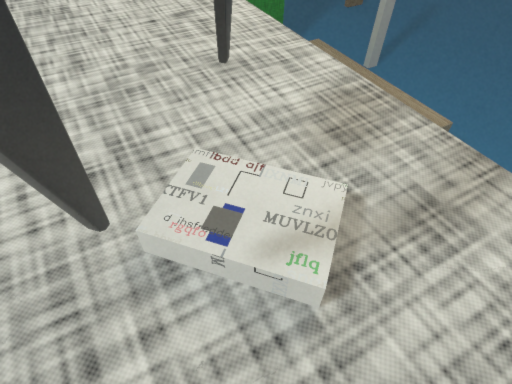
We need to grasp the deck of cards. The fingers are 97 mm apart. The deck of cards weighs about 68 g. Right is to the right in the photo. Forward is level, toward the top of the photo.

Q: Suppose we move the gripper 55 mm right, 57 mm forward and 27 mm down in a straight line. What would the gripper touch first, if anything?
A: Nothing
